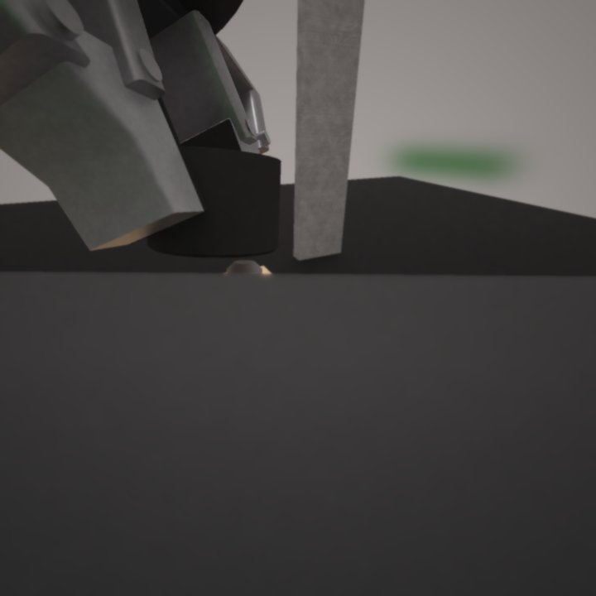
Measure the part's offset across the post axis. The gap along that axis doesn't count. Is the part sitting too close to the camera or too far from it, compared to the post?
Too close
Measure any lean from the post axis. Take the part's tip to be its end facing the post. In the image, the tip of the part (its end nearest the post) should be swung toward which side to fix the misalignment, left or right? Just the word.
right
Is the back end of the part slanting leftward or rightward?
It slants rightward.
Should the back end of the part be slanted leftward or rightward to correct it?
It should be slanted leftward.
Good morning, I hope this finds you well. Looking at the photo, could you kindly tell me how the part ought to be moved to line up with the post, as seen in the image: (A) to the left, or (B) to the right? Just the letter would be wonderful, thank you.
B
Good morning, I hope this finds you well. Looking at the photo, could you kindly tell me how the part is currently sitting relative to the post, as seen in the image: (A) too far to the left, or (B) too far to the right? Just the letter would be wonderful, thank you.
A
